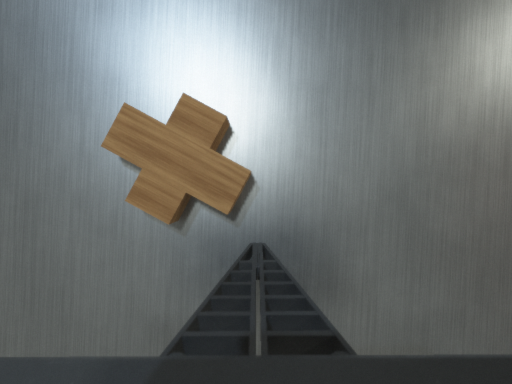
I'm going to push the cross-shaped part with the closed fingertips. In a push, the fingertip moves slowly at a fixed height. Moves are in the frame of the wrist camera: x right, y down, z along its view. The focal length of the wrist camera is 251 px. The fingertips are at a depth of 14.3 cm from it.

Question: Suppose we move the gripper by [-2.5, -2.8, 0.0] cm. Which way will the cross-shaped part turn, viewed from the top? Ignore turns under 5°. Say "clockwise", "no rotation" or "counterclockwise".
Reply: no rotation
